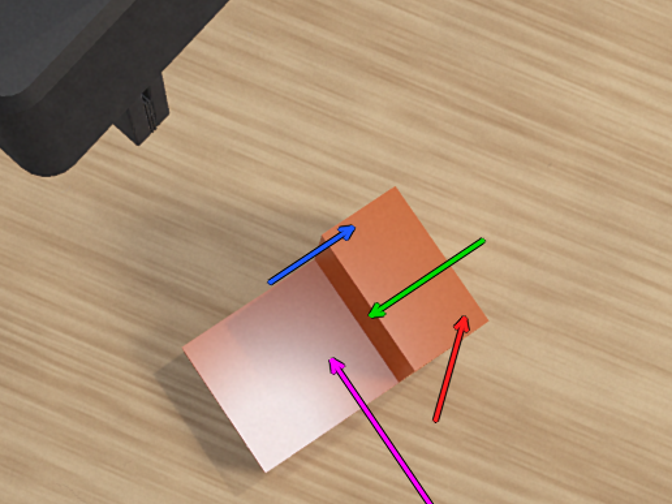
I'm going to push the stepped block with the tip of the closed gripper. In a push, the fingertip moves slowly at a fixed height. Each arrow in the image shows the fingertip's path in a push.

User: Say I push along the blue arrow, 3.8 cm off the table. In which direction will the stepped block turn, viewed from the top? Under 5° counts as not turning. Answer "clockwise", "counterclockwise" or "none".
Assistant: clockwise
